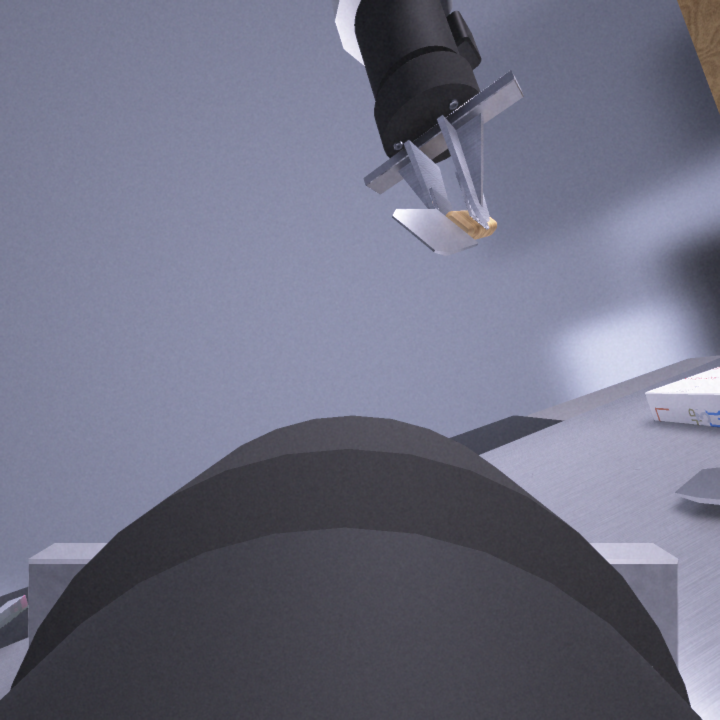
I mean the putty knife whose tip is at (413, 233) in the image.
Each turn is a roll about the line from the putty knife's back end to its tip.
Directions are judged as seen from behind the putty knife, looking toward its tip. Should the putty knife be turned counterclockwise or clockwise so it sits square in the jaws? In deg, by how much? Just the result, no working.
counterclockwise, 26°

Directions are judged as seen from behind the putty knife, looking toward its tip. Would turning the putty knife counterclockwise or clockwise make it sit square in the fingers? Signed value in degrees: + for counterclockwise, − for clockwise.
26

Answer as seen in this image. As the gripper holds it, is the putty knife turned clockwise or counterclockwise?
counterclockwise

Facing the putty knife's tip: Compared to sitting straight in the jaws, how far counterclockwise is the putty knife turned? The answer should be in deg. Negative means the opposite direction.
26
